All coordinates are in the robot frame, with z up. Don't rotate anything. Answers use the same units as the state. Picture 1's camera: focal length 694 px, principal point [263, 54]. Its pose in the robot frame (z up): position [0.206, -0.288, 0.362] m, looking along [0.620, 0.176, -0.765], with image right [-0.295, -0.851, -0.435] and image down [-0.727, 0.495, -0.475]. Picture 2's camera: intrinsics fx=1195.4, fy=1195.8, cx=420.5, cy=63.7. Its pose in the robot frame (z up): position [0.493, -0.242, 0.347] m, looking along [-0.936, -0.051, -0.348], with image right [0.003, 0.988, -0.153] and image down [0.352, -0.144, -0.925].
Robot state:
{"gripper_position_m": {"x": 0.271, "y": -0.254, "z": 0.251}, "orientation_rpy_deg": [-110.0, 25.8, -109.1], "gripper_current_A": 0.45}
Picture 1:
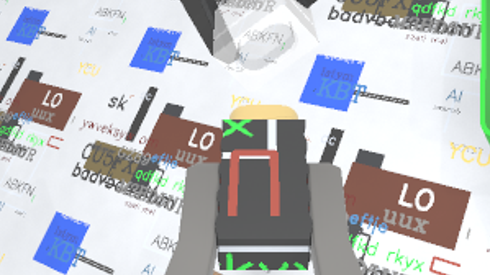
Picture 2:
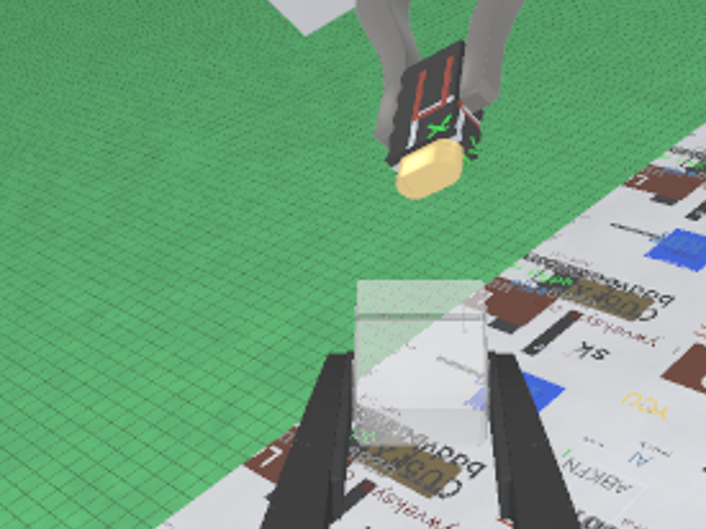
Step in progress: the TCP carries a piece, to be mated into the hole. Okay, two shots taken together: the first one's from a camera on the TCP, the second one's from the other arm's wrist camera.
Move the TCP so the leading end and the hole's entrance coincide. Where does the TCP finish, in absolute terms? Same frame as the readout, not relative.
{"x": 0.296, "y": -0.257, "z": 0.239}
